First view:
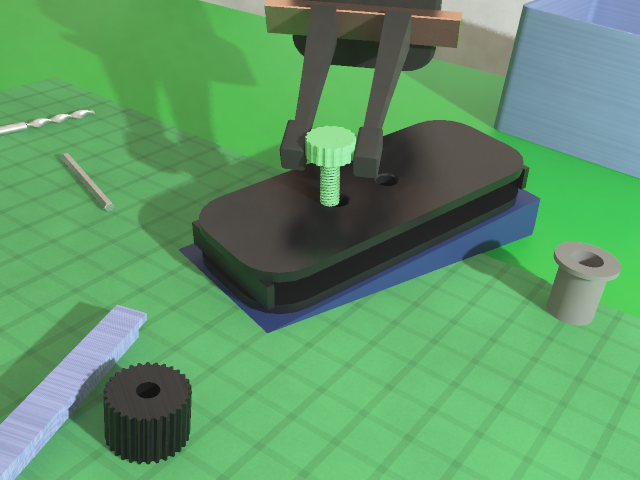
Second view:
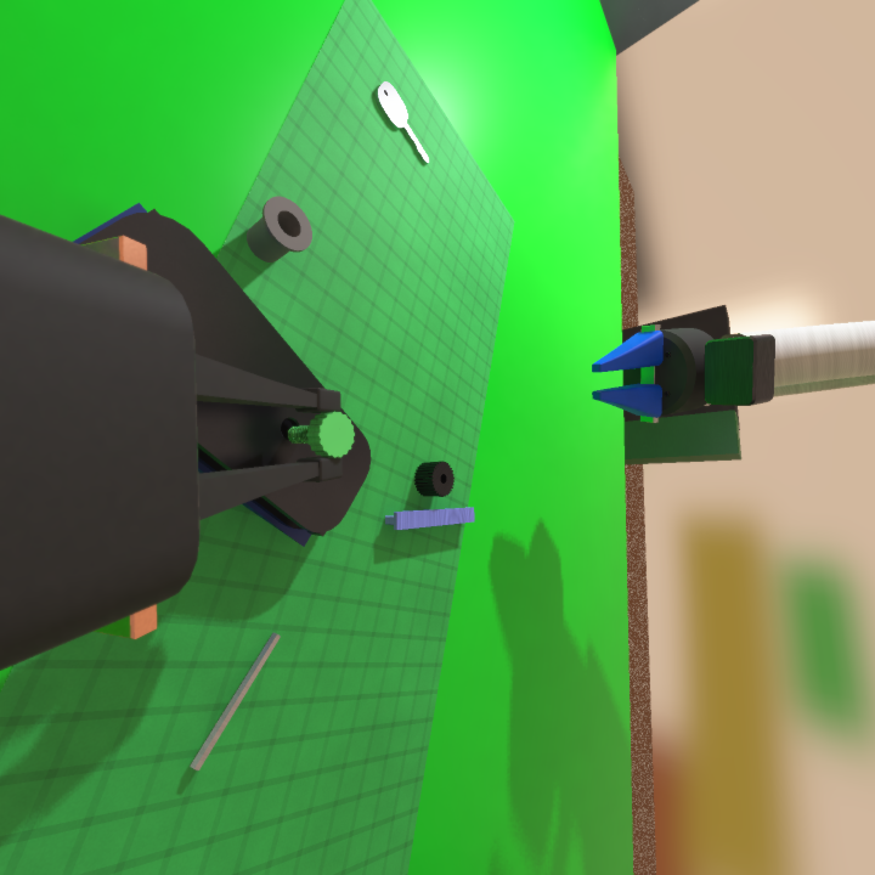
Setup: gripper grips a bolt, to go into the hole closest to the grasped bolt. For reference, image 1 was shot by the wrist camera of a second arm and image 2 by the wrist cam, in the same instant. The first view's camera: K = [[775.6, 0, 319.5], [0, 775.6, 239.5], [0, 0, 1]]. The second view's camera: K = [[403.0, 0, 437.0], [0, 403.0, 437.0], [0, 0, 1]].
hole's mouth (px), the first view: (337,199)
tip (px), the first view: (329,201)
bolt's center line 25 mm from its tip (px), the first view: (330,145)
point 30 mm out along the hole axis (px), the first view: (339,132)
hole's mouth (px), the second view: (290,428)
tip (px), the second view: (294,434)
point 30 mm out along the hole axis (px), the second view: (335,427)
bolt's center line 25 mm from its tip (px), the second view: (331,434)
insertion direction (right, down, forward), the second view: [-0.83, 0.01, 0.56]
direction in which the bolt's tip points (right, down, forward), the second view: [-0.82, 0.00, 0.57]
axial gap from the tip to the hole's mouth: 0.2 mm
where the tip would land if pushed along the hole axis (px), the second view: (294,435)
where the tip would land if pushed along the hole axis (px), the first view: (329,201)
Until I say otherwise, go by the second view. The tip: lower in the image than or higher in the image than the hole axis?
lower
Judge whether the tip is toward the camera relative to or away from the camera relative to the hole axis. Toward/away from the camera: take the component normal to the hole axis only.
away
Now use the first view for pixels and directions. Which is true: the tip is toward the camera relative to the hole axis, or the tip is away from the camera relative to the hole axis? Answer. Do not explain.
toward
